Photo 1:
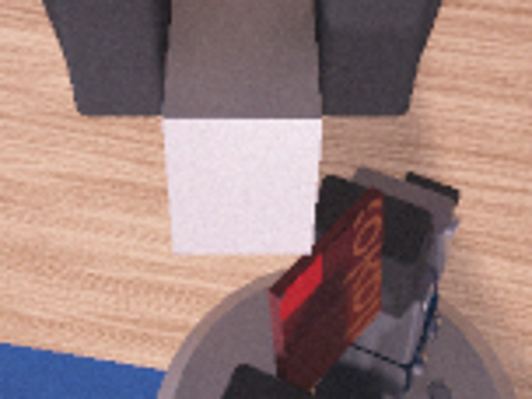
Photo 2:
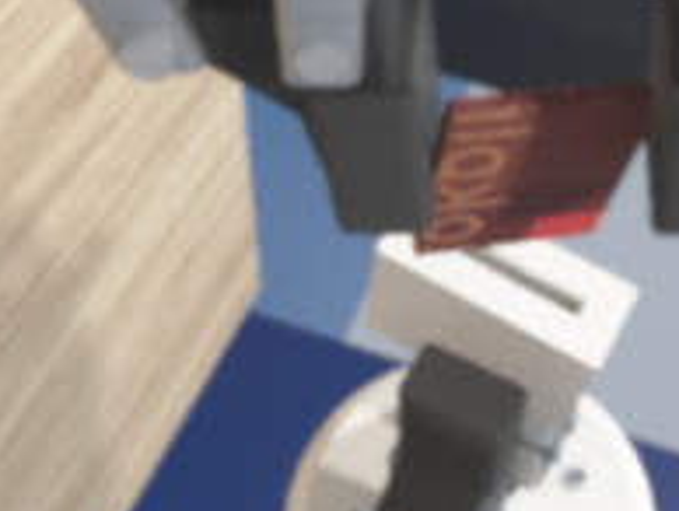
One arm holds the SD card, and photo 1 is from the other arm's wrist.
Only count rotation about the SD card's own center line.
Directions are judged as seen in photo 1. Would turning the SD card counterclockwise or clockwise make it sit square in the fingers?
counterclockwise
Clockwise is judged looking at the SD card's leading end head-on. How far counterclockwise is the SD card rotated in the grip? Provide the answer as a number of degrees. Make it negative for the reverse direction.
-15
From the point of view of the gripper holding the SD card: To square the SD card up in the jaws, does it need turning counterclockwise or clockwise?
clockwise
